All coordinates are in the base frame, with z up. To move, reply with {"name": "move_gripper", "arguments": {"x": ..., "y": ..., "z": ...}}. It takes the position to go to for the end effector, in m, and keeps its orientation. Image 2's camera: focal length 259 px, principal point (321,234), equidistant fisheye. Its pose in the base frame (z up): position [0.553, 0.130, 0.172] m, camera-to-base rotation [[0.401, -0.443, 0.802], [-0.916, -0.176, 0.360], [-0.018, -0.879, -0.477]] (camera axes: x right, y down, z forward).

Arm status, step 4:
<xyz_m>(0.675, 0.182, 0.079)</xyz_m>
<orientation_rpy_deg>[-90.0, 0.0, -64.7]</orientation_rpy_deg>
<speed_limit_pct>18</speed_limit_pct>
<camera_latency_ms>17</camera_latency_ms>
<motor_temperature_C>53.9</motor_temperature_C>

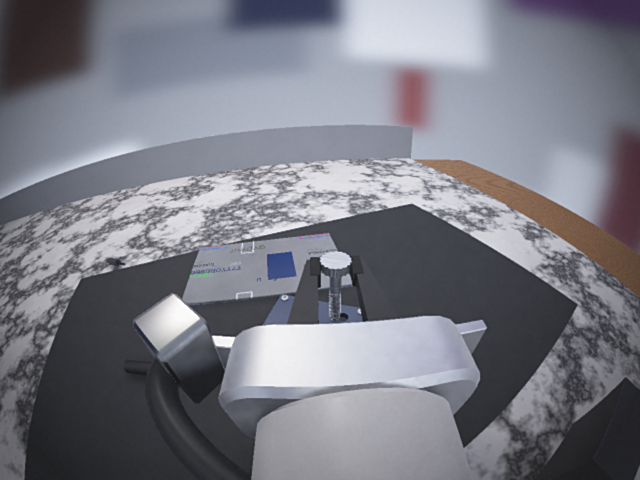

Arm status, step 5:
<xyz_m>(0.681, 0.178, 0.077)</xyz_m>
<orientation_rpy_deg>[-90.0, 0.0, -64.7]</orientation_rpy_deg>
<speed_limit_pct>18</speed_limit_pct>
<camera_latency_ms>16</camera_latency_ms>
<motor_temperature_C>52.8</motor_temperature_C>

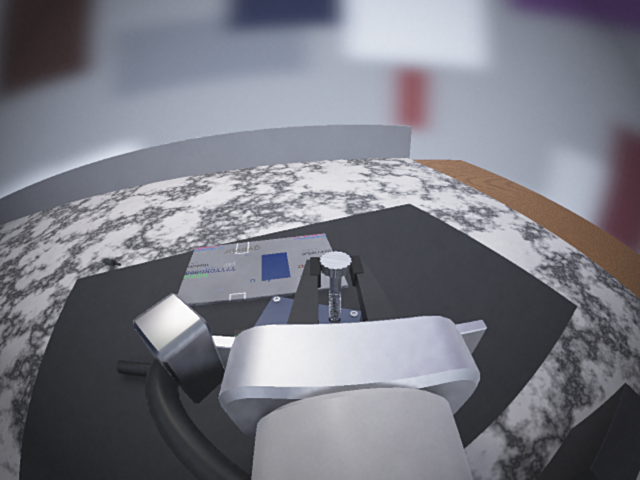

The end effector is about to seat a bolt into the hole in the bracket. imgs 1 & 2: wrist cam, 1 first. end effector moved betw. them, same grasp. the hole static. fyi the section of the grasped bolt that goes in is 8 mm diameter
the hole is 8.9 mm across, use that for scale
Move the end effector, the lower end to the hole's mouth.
{"name": "move_gripper", "arguments": {"x": 0.681, "y": 0.178, "z": 0.074}}
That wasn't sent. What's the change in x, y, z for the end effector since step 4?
(0.006, -0.004, -0.002)
